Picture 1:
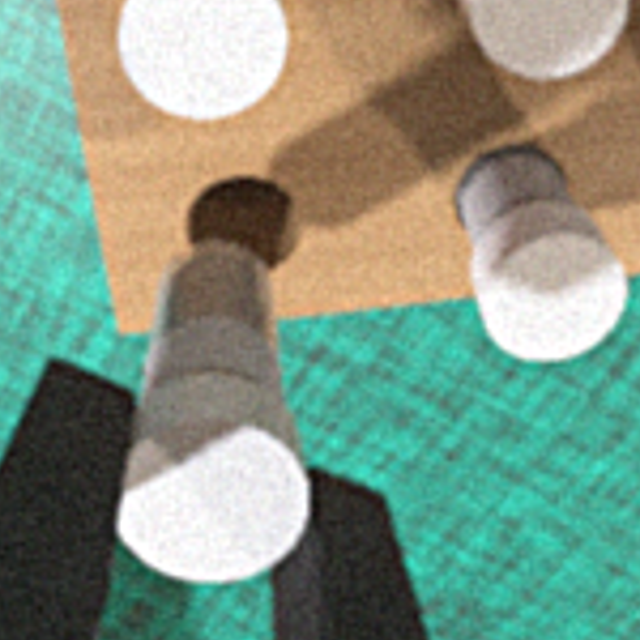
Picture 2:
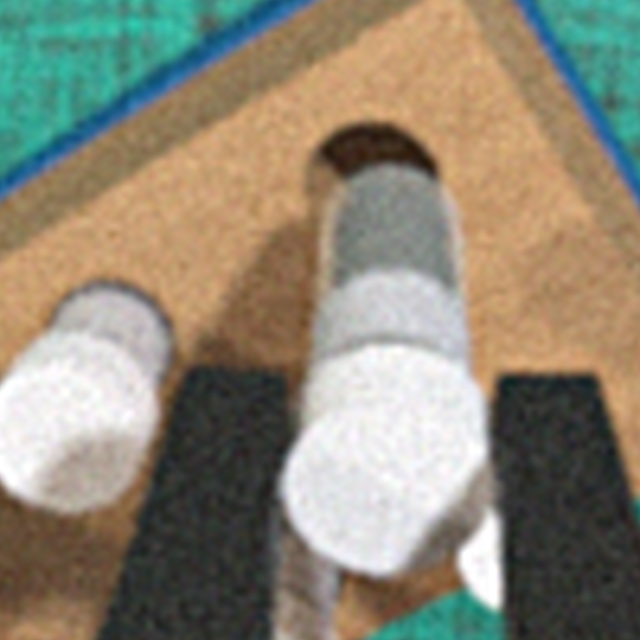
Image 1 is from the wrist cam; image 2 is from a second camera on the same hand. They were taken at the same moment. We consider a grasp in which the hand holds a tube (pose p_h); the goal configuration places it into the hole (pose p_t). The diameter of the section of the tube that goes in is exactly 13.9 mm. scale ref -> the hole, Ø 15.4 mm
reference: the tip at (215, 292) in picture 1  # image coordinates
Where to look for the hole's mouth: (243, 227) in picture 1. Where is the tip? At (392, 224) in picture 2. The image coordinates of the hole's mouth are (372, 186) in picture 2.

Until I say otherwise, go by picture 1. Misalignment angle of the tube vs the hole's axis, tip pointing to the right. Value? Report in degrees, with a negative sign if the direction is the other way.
0
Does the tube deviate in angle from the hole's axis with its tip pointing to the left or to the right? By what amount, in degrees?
0°
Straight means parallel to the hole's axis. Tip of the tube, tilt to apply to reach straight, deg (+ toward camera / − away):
8°
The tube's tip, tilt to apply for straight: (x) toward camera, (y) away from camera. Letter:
x
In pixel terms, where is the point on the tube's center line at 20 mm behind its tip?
(213, 367)
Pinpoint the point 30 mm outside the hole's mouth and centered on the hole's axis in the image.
(244, 357)
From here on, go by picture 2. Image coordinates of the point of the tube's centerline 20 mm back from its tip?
(391, 324)
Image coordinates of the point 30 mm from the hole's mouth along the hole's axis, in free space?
(350, 285)
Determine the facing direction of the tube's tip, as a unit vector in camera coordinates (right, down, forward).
[0.01, -0.59, 0.81]
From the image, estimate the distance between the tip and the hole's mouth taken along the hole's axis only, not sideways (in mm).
16.5
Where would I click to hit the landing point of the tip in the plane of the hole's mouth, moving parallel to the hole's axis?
(401, 175)
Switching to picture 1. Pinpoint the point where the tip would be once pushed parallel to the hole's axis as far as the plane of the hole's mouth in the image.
(217, 226)
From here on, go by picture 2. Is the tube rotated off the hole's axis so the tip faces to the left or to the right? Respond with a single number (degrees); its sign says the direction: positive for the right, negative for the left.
-5
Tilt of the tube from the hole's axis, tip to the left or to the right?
left
